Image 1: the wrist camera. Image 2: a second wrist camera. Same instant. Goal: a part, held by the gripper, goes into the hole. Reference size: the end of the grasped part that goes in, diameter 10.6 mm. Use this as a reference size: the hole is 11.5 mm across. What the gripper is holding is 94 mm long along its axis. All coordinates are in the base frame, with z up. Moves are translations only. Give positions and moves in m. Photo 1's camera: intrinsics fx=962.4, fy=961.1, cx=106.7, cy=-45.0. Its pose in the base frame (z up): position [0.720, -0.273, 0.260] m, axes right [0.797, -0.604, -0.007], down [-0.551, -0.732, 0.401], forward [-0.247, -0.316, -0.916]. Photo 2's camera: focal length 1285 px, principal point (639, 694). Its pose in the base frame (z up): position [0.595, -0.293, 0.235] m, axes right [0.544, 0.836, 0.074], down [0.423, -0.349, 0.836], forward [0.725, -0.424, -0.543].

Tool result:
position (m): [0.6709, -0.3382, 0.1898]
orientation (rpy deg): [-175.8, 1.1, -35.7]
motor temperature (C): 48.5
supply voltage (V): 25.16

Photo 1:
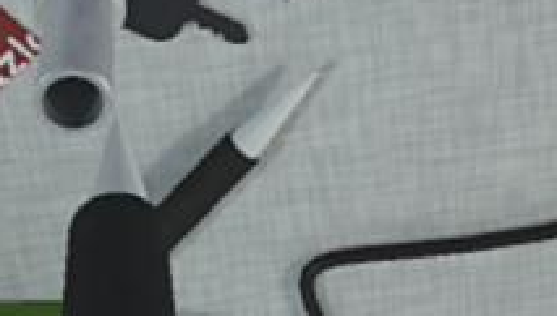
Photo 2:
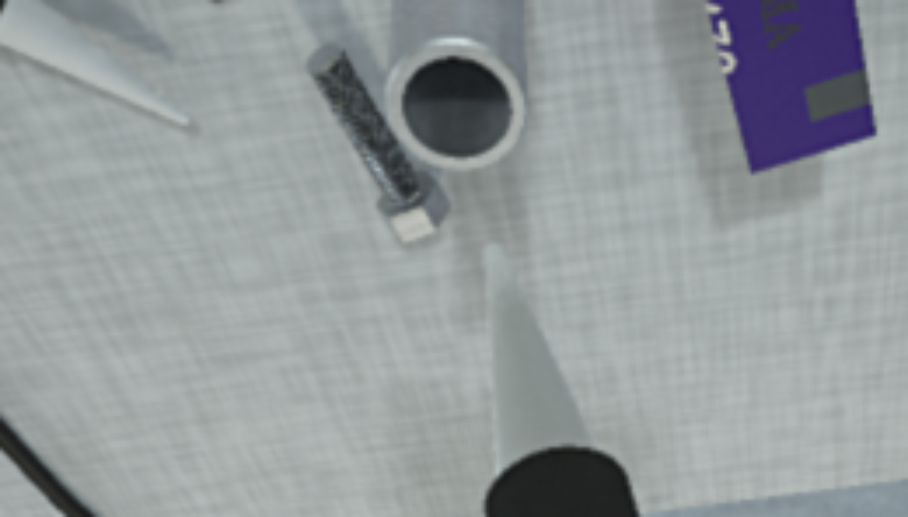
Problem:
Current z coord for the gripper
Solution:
0.1898
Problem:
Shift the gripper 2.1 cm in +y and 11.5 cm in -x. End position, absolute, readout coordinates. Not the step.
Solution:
[0.5559, -0.3172, 0.1898]
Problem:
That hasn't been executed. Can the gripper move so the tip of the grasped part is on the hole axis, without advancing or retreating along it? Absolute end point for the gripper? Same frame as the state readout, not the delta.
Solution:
[0.6626, -0.3362, 0.1898]
